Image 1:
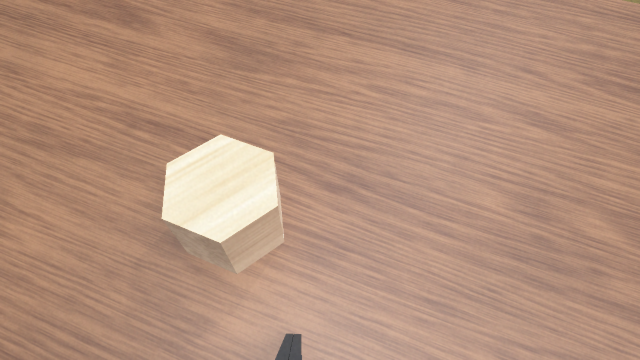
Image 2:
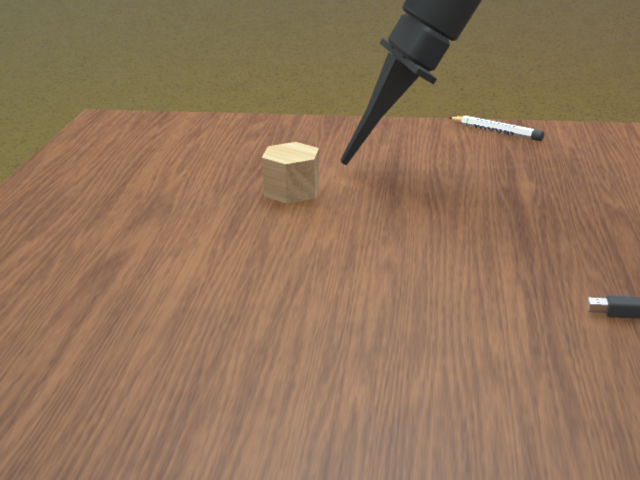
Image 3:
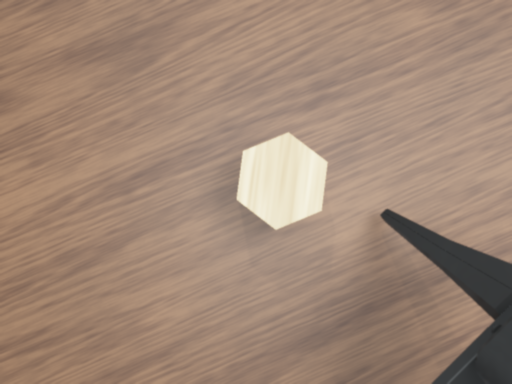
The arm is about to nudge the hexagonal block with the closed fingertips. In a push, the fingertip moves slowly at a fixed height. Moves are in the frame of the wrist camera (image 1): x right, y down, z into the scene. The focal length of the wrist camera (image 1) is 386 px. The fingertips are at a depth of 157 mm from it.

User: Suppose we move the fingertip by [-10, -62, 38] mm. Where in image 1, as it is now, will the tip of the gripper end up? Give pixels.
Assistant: [279, 186]

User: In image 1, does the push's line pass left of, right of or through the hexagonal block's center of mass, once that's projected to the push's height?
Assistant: Right of it

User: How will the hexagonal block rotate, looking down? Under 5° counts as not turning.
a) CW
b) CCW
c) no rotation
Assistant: b
